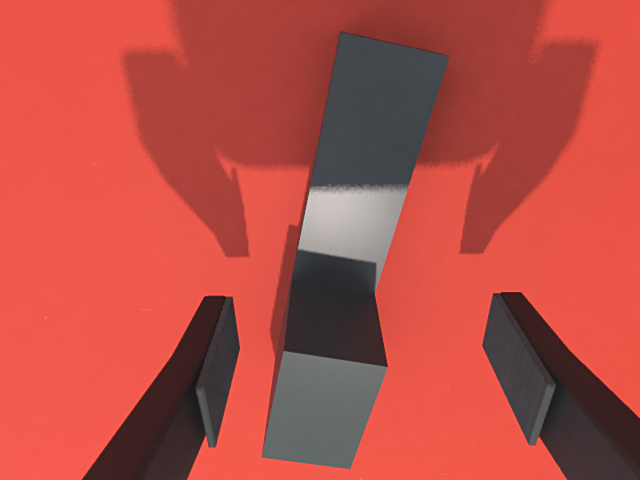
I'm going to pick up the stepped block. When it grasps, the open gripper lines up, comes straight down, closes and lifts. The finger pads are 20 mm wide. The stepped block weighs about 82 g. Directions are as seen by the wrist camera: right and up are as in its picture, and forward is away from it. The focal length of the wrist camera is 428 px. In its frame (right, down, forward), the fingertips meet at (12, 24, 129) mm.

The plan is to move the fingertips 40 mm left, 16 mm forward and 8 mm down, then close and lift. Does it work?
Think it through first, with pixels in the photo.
Open fingertips: (128, 335) and (349, 333)
Their height above the table: 24 mm
Way in: a finger hits the stepped block at (358, 361).
Answer: No
